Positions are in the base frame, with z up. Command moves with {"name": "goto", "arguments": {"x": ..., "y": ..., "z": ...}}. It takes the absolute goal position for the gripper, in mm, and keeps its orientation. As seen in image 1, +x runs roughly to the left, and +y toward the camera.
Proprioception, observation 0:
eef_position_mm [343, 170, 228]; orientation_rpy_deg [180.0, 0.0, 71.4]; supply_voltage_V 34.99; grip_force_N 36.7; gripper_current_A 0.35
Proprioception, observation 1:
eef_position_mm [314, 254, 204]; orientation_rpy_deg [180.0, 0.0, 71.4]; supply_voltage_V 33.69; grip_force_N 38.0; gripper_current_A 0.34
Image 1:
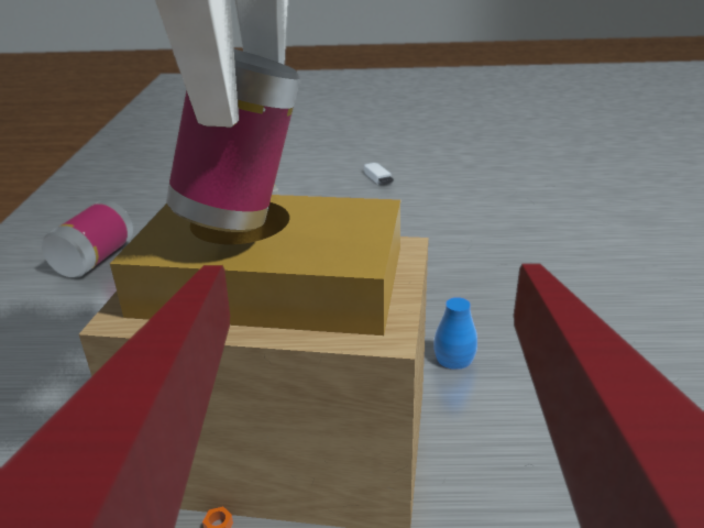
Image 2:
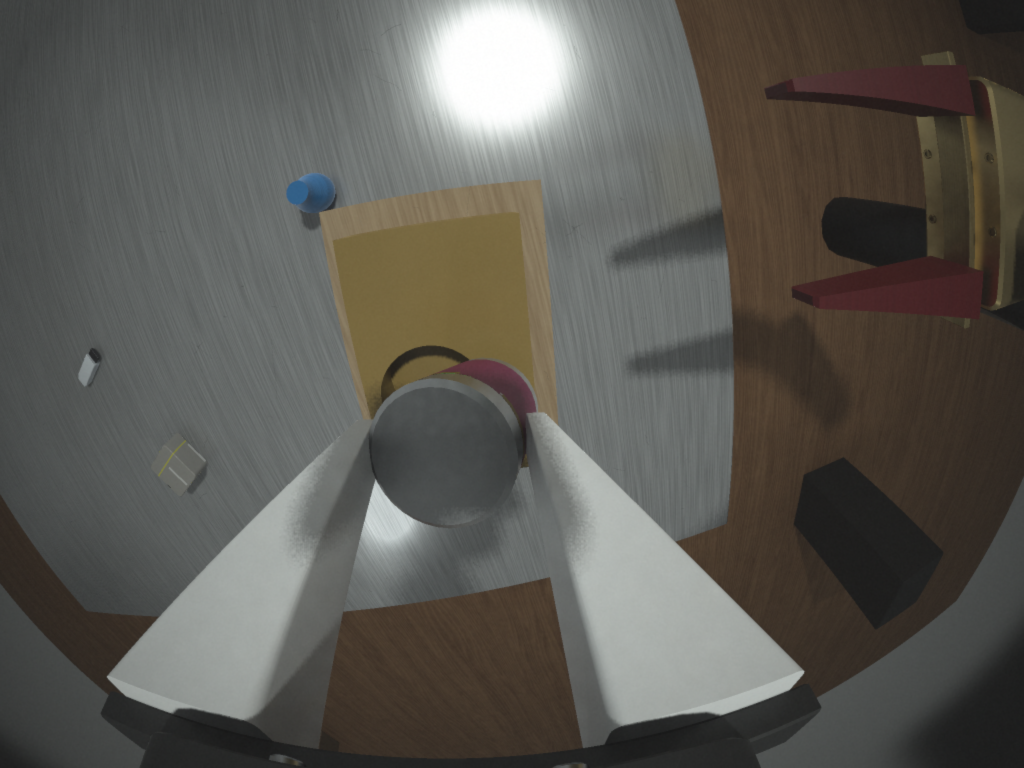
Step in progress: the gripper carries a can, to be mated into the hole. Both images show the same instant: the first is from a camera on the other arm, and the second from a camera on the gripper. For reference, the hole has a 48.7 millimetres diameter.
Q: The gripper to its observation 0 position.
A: {"name": "goto", "arguments": {"x": 343, "y": 170, "z": 228}}
